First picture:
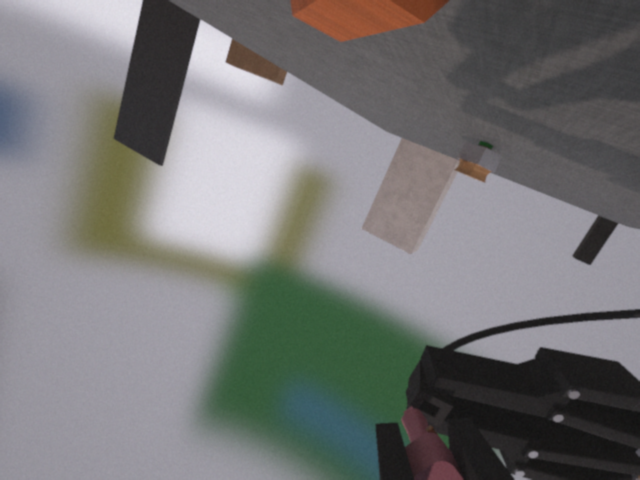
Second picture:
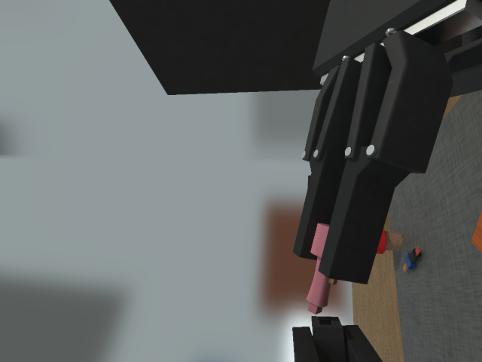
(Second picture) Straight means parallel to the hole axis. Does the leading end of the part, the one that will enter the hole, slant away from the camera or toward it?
away
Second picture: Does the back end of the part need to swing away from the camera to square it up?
Yes
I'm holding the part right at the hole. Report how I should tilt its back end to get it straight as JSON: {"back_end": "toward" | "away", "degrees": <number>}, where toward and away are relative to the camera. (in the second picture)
{"back_end": "away", "degrees": 5}
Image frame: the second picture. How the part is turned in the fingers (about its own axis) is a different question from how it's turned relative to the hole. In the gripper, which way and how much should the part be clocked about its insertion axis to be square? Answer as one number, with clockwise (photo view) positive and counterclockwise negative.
32°
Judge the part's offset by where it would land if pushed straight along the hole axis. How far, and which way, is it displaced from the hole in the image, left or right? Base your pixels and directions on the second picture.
5.5 mm left
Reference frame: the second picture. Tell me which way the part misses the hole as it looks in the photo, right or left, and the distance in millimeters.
Left, 5.5 millimeters
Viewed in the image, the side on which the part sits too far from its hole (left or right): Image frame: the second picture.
Left
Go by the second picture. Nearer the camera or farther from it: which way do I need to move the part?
Nearer the camera.
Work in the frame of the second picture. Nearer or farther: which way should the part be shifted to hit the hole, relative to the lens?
Nearer
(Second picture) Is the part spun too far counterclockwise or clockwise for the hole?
Clockwise
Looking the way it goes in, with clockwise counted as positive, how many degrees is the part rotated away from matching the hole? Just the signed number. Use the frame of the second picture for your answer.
+30
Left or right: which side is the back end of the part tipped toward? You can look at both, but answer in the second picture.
Right
